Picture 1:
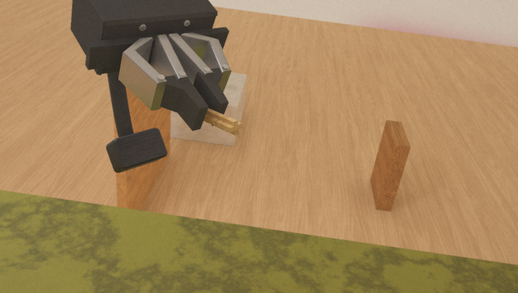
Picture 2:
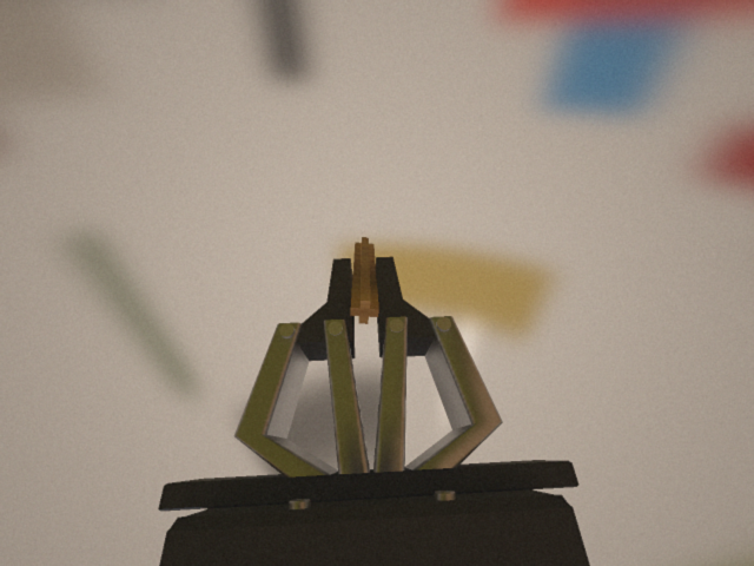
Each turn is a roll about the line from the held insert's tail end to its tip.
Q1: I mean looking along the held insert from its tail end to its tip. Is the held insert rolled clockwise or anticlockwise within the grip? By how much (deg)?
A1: clockwise, 7 degrees
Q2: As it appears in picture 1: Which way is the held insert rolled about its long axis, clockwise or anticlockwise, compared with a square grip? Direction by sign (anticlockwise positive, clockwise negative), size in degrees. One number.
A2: +7
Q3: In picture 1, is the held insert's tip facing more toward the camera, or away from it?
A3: toward
